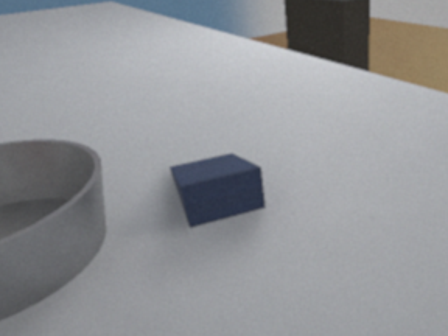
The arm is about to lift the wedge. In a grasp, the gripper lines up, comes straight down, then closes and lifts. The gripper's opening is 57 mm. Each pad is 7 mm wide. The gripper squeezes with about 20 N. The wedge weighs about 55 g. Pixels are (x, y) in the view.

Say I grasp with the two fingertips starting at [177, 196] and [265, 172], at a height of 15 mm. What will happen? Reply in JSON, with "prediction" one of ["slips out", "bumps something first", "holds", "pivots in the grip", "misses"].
{"prediction": "holds"}
